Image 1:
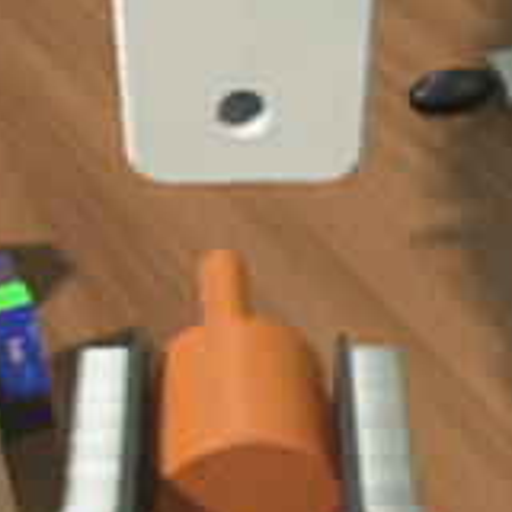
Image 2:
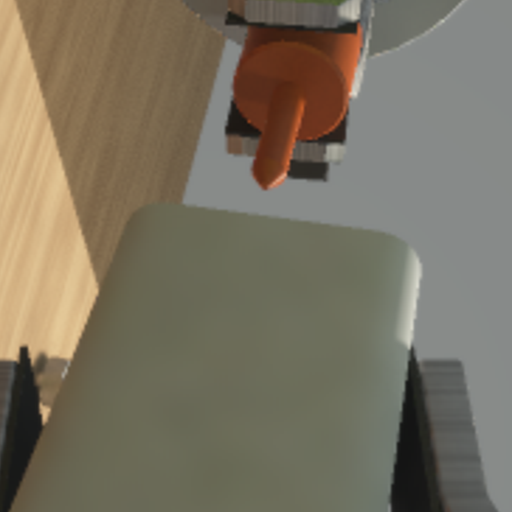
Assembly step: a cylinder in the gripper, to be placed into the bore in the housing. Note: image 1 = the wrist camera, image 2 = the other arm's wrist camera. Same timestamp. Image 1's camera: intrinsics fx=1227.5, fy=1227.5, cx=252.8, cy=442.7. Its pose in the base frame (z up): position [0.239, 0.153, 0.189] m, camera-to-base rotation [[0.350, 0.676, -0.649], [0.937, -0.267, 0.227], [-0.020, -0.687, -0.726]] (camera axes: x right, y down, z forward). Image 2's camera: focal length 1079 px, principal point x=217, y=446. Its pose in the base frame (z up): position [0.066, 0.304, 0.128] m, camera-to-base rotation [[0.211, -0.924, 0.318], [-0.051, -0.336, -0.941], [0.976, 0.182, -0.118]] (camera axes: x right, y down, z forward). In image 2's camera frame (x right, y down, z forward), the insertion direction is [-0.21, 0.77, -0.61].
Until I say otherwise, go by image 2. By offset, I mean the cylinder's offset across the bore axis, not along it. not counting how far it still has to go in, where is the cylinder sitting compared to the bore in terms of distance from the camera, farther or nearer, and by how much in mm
farther, 2.7 mm

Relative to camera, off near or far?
Far

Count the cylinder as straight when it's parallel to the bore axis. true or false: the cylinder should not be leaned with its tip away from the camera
true

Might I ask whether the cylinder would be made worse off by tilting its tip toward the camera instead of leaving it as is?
No

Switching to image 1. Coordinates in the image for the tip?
x=220, y=252

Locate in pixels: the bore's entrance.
x=243, y=113

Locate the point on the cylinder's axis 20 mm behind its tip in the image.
x=235, y=389

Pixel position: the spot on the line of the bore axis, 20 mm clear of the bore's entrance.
x=246, y=217

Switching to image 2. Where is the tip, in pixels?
x=264, y=186

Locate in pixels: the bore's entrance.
x=222, y=308

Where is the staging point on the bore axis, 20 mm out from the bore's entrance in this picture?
x=255, y=197

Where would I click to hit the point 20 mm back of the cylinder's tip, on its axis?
x=290, y=91

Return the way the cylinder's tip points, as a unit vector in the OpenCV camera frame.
[-0.21, 0.80, -0.56]

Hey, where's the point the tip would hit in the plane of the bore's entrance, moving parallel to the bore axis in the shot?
x=223, y=326

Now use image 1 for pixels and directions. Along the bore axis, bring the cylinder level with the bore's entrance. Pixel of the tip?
x=219, y=112

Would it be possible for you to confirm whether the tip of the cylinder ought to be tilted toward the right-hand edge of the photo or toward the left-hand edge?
It ought to be tilted toward the right-hand edge.

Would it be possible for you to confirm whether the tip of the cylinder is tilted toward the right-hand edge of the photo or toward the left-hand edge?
It is tilted toward the left-hand edge.
